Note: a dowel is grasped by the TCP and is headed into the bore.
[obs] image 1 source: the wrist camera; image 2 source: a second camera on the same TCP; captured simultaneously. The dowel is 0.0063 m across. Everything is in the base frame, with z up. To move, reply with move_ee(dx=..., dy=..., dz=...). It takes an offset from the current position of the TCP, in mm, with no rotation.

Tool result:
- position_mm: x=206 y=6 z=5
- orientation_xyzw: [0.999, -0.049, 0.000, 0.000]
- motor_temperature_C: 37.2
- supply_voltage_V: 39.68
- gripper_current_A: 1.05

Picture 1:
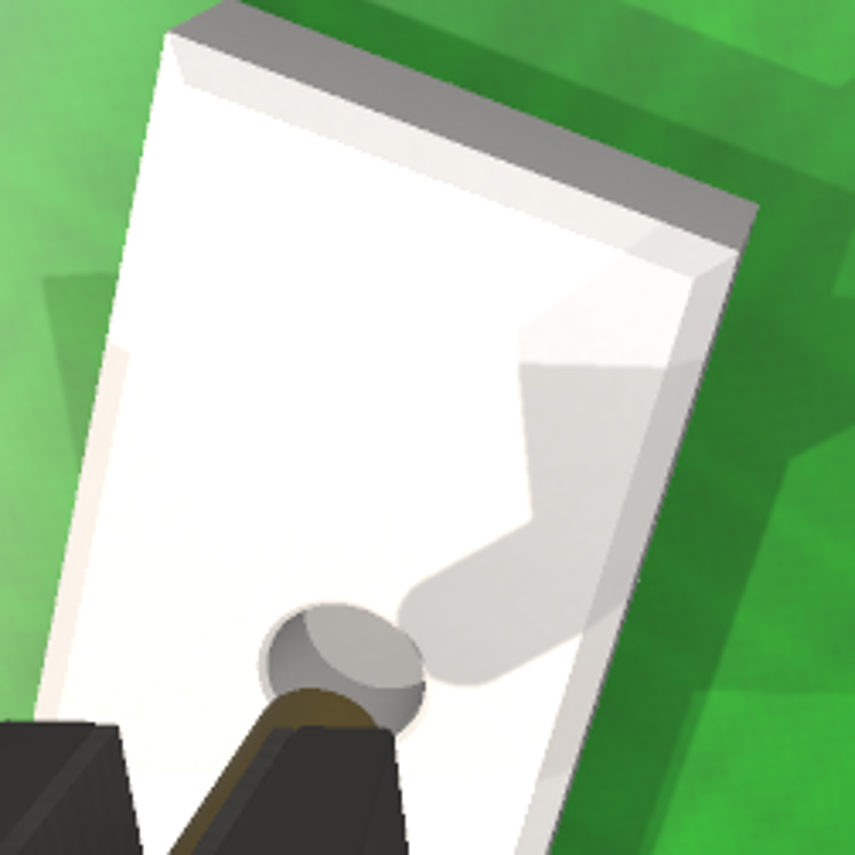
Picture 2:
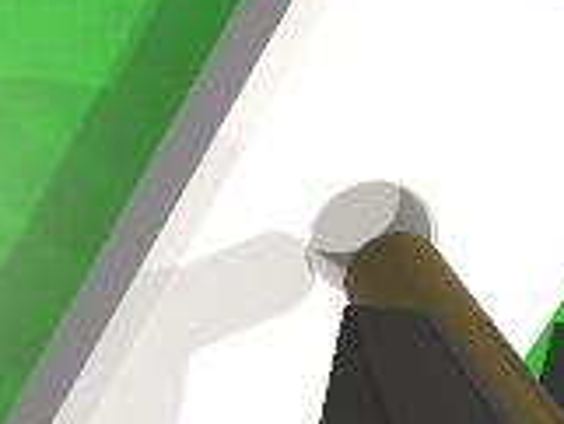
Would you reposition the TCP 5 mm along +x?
move_ee(dx=5, dy=0, dz=0)
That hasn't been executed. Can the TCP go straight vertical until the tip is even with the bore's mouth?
move_ee(dx=0, dy=0, dz=-6)
